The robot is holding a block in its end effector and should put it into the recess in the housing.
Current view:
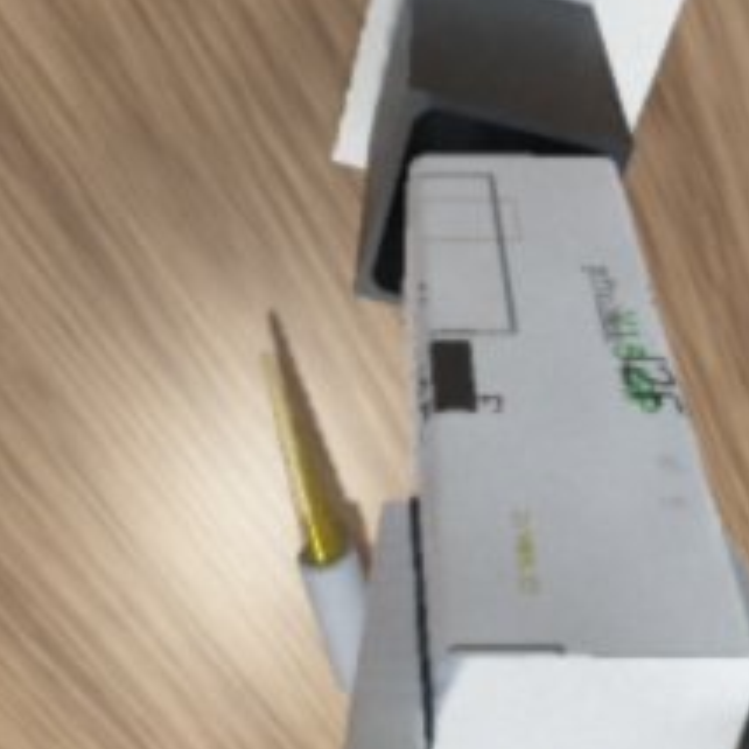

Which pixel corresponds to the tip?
(505, 248)

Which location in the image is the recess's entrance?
(487, 223)

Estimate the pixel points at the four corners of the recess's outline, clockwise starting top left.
(417, 102), (619, 154), (550, 331), (366, 288)

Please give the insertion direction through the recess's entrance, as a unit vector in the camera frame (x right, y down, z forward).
[0.05, -0.64, 0.77]

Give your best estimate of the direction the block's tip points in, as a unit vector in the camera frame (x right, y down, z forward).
[0.00, -0.70, 0.72]

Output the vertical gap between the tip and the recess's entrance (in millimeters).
11.7

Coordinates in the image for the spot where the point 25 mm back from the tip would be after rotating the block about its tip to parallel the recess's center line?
(514, 344)

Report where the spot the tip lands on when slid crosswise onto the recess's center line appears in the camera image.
(490, 262)

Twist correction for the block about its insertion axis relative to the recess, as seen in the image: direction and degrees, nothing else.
clockwise 13°

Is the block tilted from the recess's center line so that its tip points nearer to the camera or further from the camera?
nearer

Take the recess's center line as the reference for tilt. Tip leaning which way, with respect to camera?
Toward the camera.

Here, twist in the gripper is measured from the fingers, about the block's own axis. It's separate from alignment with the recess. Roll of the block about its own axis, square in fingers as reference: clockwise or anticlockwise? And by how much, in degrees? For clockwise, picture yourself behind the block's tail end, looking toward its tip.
0°

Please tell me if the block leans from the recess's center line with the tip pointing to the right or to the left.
left

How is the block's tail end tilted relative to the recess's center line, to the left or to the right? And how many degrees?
2° right

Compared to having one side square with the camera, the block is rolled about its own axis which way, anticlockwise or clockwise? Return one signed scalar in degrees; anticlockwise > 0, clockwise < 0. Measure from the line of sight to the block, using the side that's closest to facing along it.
-12
